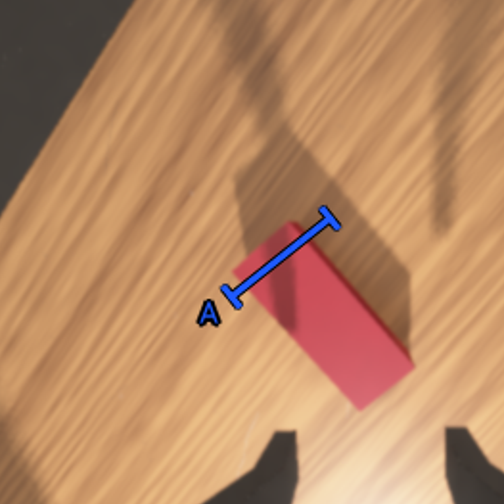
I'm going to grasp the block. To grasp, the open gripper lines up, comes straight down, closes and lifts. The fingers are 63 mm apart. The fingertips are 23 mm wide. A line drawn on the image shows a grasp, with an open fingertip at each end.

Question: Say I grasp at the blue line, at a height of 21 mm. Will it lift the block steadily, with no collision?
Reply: Yes
